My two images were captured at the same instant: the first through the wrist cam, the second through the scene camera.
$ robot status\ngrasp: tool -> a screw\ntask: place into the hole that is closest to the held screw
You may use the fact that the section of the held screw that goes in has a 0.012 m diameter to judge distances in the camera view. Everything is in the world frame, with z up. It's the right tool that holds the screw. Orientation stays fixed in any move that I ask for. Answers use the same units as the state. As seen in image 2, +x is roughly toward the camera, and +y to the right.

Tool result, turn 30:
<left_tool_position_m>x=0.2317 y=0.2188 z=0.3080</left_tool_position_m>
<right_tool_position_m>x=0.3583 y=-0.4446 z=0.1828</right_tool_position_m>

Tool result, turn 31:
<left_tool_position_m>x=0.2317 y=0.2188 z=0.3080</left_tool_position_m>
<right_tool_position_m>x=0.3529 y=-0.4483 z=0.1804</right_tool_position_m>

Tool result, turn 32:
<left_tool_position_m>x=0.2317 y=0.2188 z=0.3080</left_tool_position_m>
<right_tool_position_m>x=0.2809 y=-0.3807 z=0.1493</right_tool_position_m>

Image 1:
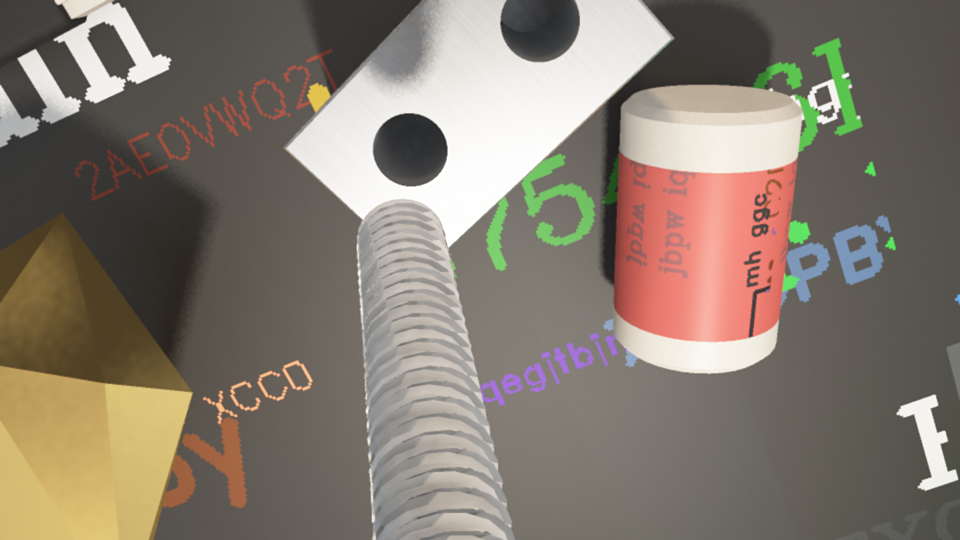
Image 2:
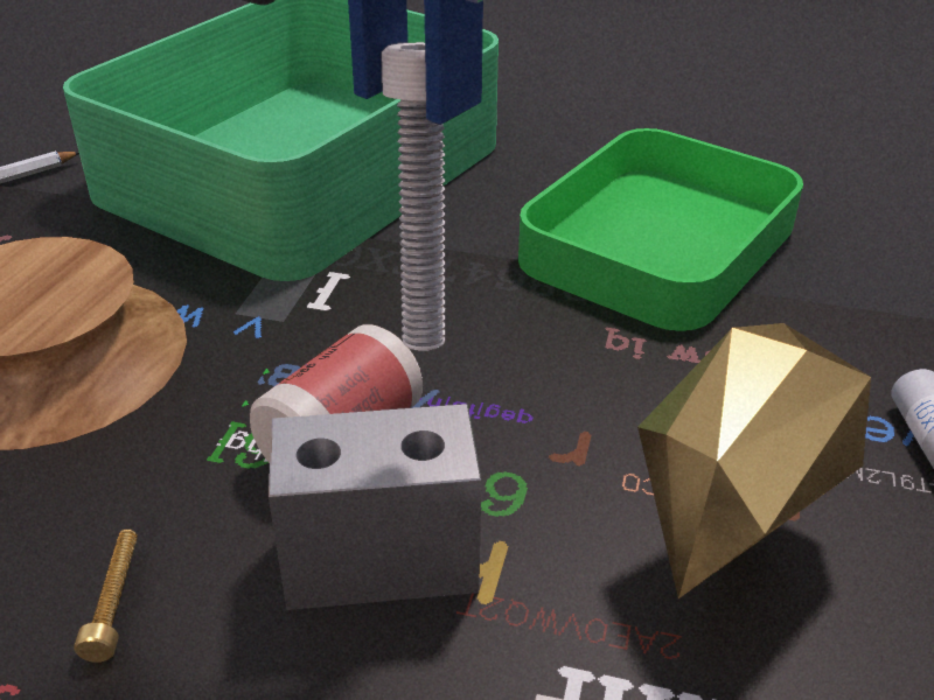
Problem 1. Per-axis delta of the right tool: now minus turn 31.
x=-0.0720 y=0.0676 z=-0.0311
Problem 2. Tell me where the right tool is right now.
x=0.2809 y=-0.3807 z=0.1493
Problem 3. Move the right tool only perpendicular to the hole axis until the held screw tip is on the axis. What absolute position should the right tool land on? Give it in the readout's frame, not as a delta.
x=0.2841 y=-0.3819 z=0.1493
